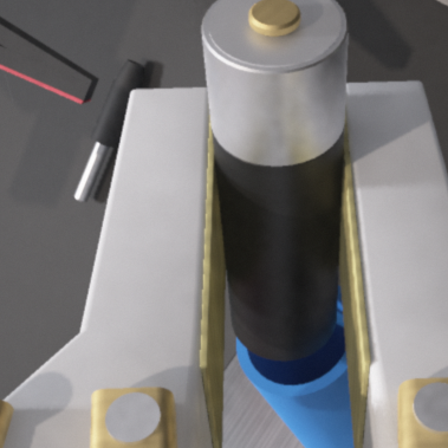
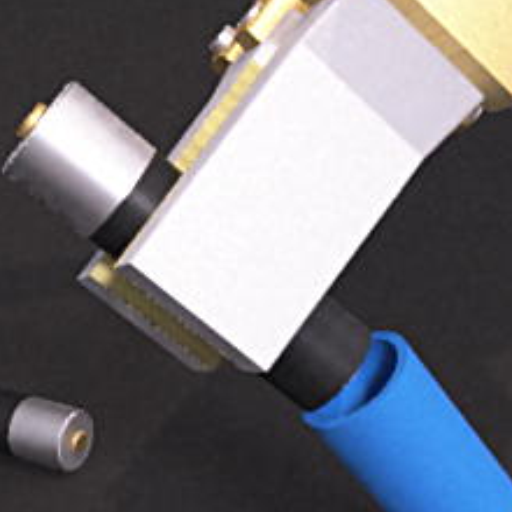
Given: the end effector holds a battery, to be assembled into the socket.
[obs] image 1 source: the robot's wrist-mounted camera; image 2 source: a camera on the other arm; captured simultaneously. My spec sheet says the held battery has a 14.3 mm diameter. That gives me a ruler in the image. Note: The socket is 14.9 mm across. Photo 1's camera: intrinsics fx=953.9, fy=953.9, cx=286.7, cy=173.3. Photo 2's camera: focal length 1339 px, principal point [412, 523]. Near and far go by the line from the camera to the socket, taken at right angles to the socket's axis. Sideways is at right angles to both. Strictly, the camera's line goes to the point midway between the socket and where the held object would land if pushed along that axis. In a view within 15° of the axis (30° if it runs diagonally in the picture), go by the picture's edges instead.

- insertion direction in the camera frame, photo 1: [0.29, 0.56, 0.77]
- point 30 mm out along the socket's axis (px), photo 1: [221, 218]
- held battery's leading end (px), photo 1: [284, 316]
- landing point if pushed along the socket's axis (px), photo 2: [350, 386]
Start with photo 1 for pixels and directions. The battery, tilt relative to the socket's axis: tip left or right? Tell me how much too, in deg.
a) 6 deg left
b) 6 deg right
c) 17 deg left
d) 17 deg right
c
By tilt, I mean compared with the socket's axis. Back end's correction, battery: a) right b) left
b
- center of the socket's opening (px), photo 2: [353, 378]
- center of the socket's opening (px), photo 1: [297, 334]
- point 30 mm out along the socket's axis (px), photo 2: [224, 221]
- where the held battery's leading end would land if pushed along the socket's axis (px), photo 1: [290, 326]
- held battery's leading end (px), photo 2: [338, 372]
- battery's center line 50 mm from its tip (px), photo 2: [36, 124]
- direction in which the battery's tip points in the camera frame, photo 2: [0.72, 0.57, 0.40]
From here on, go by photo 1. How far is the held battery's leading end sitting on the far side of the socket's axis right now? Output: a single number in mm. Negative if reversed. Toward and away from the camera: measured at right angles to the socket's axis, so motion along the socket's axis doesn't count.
1.6
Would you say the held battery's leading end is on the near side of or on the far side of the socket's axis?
far side
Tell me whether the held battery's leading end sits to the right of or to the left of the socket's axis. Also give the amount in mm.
left, 0.3 mm
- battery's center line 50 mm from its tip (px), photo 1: [274, 22]
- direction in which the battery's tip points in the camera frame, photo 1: [0.02, 0.68, 0.73]
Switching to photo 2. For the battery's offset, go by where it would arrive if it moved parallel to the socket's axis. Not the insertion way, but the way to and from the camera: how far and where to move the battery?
1.4 mm farther from the camera
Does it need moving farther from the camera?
Yes.
